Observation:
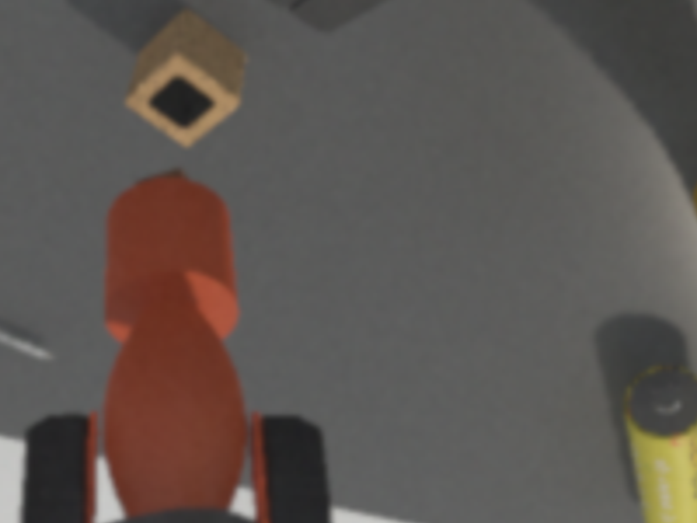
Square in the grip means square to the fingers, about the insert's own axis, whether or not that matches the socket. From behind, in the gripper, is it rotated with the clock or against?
against
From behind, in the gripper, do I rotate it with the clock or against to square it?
with
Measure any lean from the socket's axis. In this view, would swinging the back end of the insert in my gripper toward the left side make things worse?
No
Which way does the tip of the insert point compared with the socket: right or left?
Left
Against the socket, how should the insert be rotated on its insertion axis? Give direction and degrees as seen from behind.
Anticlockwise 28°
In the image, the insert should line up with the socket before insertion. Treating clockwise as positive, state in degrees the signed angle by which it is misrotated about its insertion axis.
+28°
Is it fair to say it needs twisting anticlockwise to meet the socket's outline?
Yes
